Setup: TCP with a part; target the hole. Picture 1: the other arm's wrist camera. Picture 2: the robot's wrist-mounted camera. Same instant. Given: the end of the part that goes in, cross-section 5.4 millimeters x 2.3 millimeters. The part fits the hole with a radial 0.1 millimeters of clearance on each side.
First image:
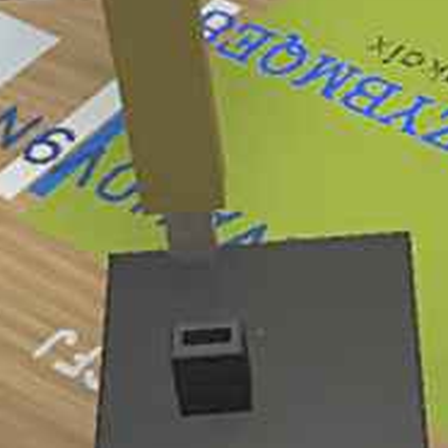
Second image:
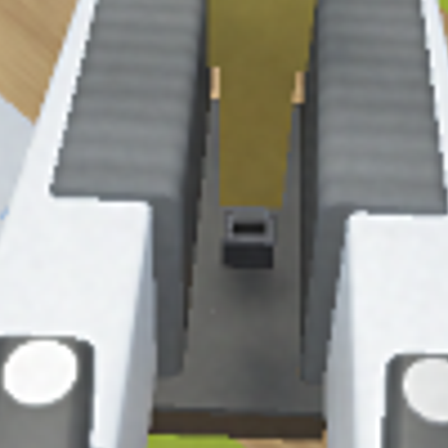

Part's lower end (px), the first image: [195, 256]
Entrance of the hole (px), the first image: [206, 336]
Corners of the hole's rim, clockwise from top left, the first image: [182, 330], [230, 326], [230, 342], [181, 346]
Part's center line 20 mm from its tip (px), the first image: [172, 120]
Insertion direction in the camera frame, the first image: [0.04, 0.73, 0.68]
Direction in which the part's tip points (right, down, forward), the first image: [0.04, 0.74, 0.68]
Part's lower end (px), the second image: [250, 214]
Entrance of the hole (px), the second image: [249, 228]
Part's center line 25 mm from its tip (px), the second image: [254, 137]
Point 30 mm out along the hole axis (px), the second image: [254, 139]
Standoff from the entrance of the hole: 11 mm
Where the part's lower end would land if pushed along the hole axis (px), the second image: [248, 242]
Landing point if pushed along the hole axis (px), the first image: [206, 321]
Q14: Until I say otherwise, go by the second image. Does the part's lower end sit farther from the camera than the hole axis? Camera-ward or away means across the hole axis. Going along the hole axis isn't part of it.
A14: No
